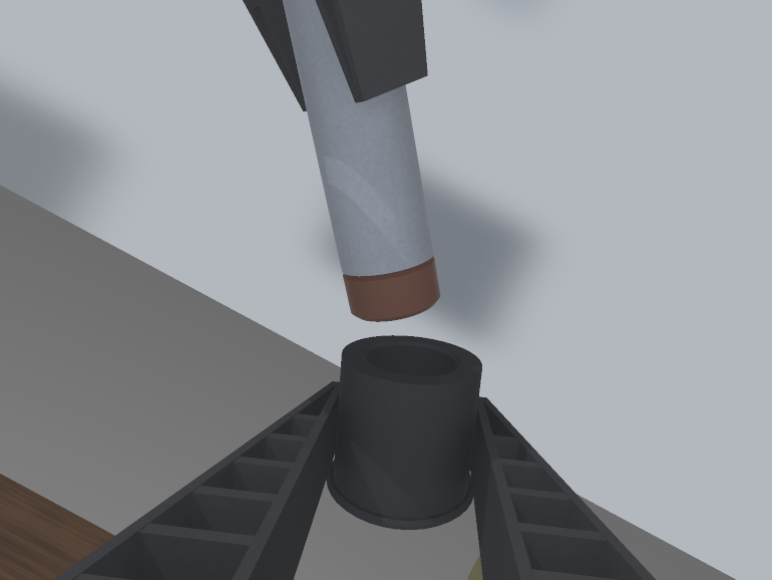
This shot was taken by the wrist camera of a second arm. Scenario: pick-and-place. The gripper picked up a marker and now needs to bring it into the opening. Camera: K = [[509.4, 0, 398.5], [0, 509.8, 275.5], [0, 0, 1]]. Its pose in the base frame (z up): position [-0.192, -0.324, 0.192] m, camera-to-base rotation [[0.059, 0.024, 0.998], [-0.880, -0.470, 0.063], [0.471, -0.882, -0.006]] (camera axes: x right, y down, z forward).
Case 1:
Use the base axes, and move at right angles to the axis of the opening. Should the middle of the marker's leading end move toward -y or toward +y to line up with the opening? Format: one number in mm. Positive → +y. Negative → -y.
-3
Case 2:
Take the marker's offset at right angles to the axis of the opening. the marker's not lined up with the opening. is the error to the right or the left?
to the left
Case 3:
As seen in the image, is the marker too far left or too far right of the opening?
Too far left
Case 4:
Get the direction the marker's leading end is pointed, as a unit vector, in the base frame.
[0.30, -0.59, -0.75]
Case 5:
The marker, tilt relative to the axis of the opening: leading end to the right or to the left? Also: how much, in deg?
right, 15 deg
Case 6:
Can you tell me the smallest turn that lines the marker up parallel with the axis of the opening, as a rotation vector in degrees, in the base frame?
[14, 7, 0]
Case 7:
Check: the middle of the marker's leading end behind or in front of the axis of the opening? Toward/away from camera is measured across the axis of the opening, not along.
in front
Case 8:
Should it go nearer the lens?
No
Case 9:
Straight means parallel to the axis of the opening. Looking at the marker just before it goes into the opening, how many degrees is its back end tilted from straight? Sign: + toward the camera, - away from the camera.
+6°
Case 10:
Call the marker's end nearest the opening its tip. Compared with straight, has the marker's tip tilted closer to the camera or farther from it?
Farther from the camera.
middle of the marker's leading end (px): (396, 305)
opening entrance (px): (411, 356)
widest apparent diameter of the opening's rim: 92 px
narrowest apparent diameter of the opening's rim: 31 px
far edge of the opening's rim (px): (412, 342)
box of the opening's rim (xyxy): [366, 342, 457, 374]
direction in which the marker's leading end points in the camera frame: [0.18, 0.95, 0.27]
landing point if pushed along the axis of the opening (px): (391, 362)
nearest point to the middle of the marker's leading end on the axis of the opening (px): (417, 302)
